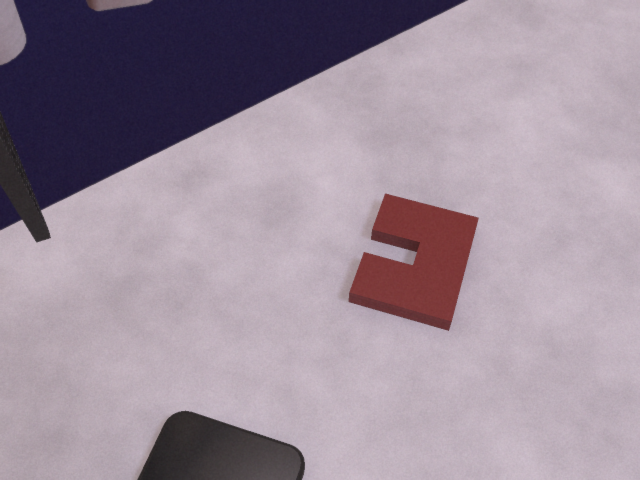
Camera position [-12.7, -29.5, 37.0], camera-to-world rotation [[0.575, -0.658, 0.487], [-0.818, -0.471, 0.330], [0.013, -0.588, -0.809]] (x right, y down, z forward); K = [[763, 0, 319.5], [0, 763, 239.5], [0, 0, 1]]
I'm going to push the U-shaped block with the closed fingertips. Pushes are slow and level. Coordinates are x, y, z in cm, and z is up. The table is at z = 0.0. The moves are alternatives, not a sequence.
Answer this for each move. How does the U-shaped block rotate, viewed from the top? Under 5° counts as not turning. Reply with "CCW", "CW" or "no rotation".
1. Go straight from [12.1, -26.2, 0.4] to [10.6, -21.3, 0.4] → CW
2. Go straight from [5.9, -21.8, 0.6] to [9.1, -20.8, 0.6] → no rotation
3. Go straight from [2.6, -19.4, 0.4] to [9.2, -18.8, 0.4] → CW
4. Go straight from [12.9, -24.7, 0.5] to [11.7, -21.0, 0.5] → no rotation
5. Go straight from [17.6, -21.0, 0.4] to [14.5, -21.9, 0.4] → CW
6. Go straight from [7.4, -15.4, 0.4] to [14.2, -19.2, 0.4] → CW
